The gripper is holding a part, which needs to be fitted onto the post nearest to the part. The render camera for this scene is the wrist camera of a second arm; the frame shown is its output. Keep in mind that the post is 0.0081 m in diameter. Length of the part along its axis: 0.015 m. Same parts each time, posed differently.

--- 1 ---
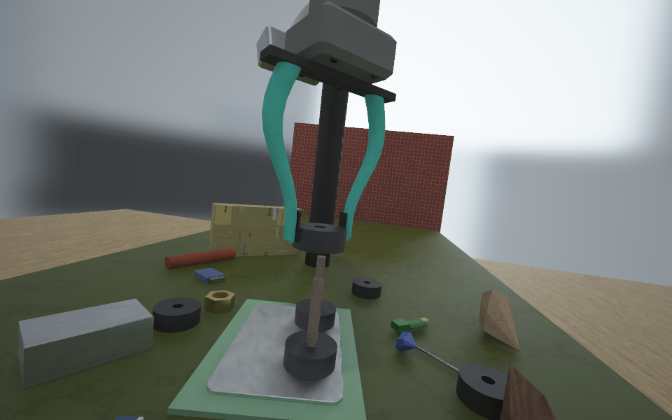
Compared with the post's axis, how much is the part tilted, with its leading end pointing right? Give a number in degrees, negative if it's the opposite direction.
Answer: 0
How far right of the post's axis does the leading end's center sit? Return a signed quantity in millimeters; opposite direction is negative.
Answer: -2.6
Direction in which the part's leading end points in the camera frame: [-0.11, 0.99, 0.09]
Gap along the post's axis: 22.3 mm

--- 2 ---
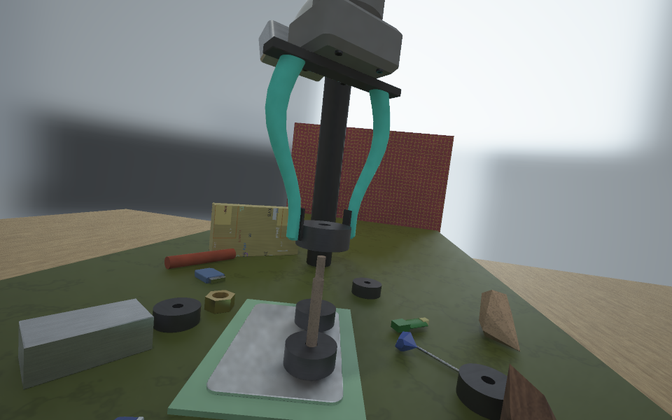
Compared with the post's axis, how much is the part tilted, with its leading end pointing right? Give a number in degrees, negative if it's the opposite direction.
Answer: 0
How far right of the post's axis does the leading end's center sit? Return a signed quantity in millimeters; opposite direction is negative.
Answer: 0.0
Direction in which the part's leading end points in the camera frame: [-0.11, 0.99, 0.09]
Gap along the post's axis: 24.9 mm
